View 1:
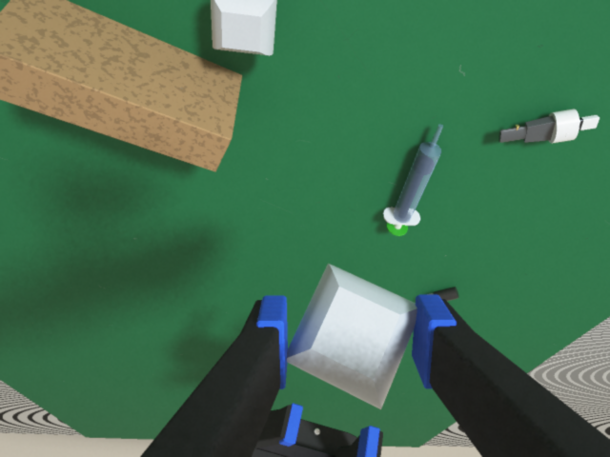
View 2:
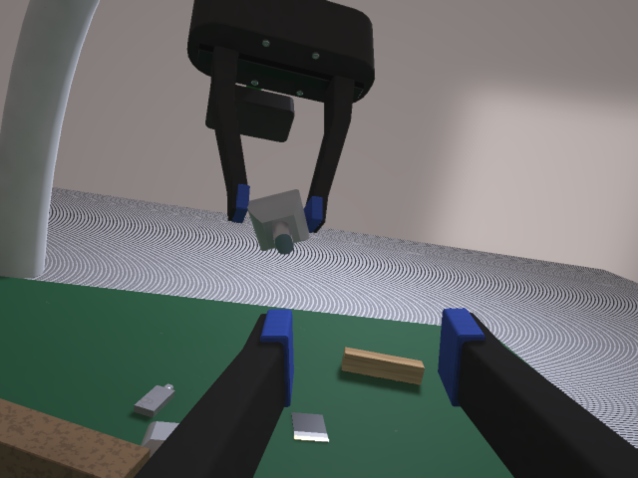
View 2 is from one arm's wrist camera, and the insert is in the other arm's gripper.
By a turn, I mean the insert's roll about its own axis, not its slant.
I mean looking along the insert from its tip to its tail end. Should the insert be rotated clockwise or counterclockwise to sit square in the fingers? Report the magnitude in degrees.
Clockwise, 26°

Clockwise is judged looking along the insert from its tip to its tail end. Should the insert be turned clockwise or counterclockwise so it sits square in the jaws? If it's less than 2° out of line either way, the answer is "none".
Clockwise

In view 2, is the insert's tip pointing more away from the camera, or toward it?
Toward
